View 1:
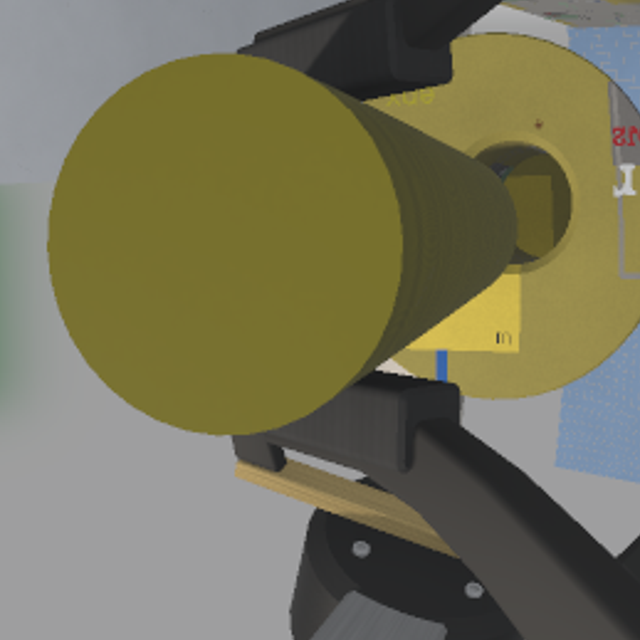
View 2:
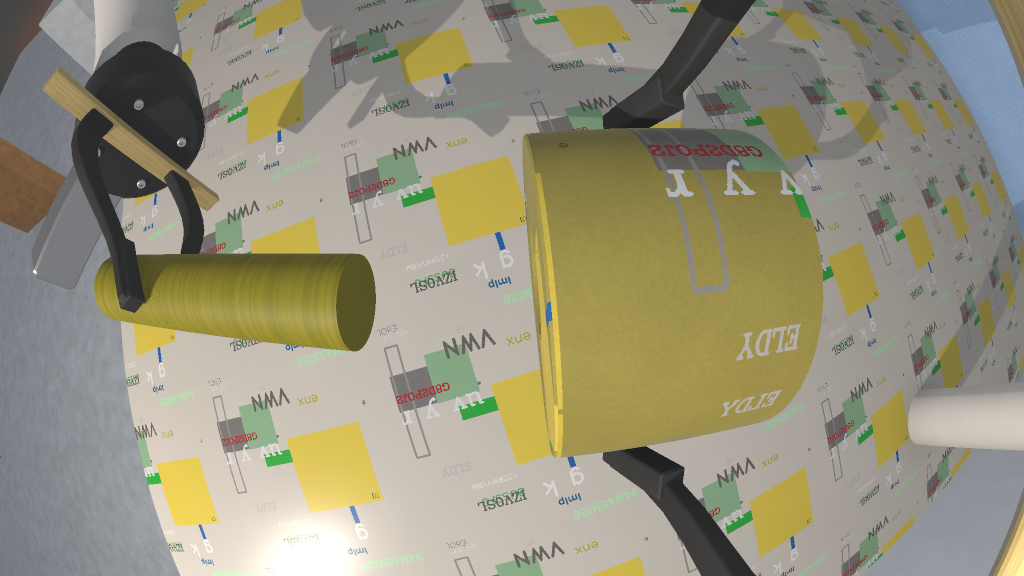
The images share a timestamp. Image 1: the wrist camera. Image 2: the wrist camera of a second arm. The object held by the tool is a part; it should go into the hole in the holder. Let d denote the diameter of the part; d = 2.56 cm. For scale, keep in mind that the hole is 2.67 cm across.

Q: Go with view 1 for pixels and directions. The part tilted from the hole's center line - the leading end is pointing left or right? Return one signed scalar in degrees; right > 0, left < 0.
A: -7
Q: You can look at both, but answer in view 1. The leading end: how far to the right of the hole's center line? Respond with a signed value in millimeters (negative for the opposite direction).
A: -3
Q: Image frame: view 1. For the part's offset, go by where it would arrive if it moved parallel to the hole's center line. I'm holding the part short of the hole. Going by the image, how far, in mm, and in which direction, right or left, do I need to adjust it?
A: 3 mm, right
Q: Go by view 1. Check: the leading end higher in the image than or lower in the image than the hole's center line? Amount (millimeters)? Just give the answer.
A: Lower, 5 mm
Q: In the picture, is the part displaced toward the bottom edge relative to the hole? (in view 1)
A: Yes
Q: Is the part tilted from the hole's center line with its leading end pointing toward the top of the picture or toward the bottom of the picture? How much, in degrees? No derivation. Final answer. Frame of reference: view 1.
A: 0°
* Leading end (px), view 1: [446, 227]
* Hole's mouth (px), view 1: [511, 202]
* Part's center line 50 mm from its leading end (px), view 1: [394, 231]
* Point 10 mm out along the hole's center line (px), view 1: [502, 201]
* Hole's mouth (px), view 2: [535, 281]
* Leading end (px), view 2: [358, 302]
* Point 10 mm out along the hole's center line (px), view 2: [496, 284]
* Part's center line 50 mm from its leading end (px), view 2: [220, 294]
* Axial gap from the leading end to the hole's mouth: 46 mm
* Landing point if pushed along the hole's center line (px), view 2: [536, 286]
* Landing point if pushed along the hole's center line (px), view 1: [500, 226]
